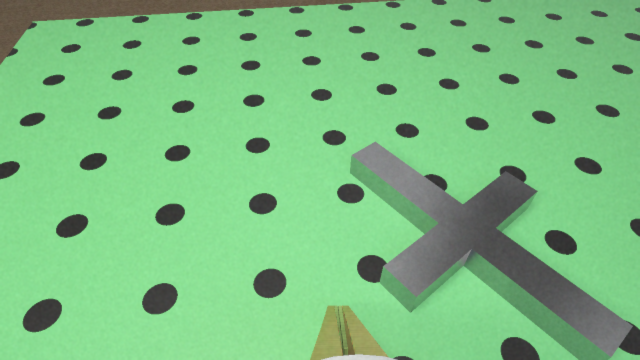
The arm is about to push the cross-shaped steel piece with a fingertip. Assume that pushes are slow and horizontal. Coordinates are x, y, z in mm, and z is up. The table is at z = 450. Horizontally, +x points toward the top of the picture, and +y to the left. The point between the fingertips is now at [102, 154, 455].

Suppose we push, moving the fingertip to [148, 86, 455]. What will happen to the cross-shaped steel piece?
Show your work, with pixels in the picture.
The push goes from [337, 318] to [468, 232].
In the picture, it goes mostly right.
The center of mass is at [463, 234].
The push's line passes through the center of mass.
Pushing right, through the center of mass, slides it with almost no turn.
Answer: It slides along with almost no turn.
